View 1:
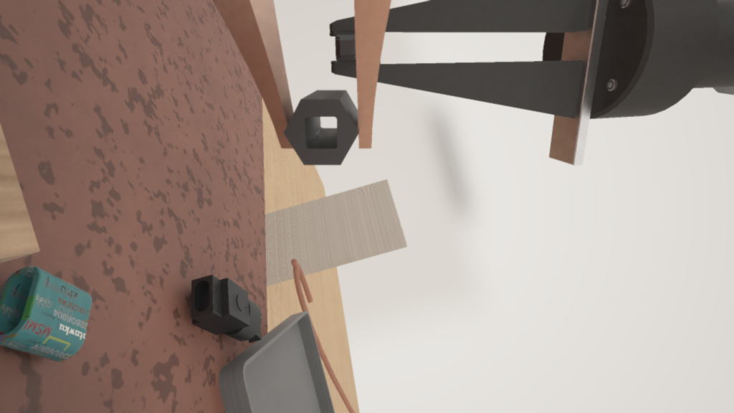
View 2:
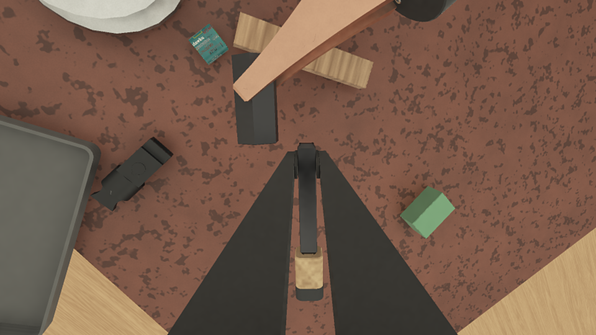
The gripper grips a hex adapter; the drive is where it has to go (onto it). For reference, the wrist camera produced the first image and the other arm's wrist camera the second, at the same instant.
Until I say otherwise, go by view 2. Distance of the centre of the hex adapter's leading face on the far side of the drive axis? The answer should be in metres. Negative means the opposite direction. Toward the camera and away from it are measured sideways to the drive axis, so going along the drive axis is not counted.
0.009
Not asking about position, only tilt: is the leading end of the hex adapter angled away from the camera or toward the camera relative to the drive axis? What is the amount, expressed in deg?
0°
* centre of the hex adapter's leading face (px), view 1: (332, 115)
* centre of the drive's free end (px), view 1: (347, 47)
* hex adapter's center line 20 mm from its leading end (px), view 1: (328, 122)
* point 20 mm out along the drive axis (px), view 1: (344, 45)
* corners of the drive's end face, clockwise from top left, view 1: (336, 37), (356, 36), (357, 57), (337, 58)
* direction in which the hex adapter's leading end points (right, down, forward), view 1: [0.00, -0.33, 0.95]
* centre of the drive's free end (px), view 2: (306, 143)
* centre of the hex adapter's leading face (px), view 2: (258, 142)
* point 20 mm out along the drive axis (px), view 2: (305, 104)
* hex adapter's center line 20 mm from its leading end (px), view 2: (256, 105)
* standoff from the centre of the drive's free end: 0.000 m
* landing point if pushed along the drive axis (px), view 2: (258, 142)
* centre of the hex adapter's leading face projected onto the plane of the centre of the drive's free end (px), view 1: (332, 115)
